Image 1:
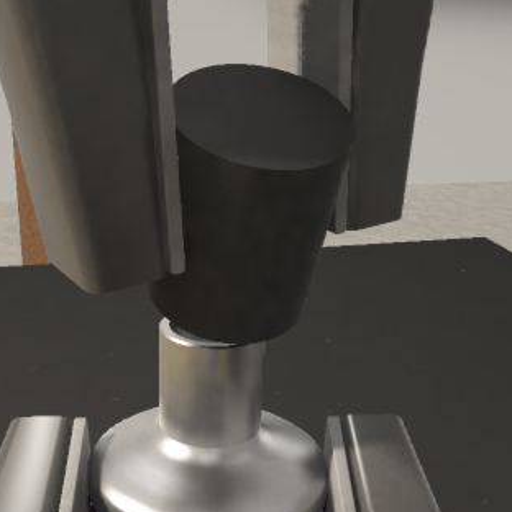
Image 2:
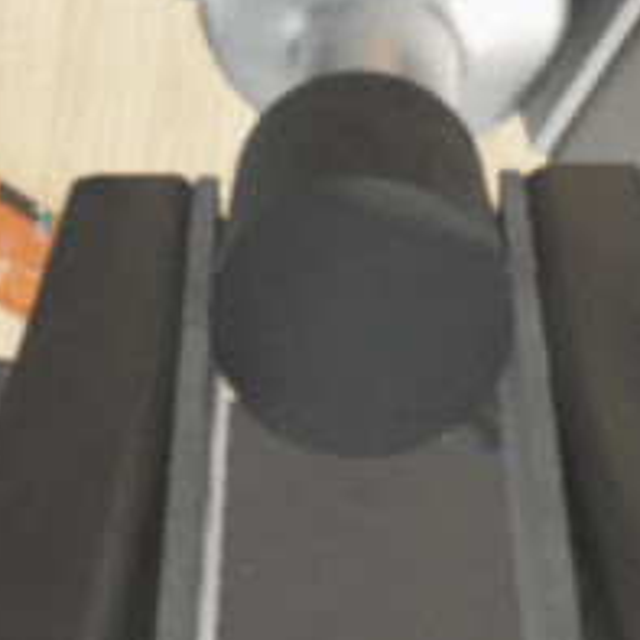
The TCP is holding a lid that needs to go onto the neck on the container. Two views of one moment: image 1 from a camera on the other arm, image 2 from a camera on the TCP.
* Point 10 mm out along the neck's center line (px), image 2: (358, 252)

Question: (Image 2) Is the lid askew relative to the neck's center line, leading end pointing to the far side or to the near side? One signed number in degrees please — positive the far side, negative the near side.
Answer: 22

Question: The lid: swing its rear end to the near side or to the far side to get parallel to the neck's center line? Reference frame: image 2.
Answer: Far side
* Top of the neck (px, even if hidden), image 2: (366, 168)
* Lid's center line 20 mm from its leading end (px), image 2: (361, 294)
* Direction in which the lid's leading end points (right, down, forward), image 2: [-0.03, -0.35, 0.94]
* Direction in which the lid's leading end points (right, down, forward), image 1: [-0.15, 0.65, 0.74]
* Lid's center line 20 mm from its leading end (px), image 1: (254, 151)
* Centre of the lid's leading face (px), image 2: (359, 191)
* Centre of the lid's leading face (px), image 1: (226, 288)
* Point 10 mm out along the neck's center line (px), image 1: (215, 251)

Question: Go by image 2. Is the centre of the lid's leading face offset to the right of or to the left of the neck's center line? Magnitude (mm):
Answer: 0 mm
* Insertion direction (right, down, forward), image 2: [0.05, -0.66, 0.75]
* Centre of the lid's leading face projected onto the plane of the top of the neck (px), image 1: (225, 332)

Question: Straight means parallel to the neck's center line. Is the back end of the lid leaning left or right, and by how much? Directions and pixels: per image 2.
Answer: Right, 3°

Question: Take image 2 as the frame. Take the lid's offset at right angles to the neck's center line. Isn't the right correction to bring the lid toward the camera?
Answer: No
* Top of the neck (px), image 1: (213, 324)
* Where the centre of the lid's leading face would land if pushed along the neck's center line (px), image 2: (364, 142)

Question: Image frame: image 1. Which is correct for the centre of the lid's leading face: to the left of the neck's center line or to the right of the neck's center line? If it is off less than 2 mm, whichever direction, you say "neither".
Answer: neither
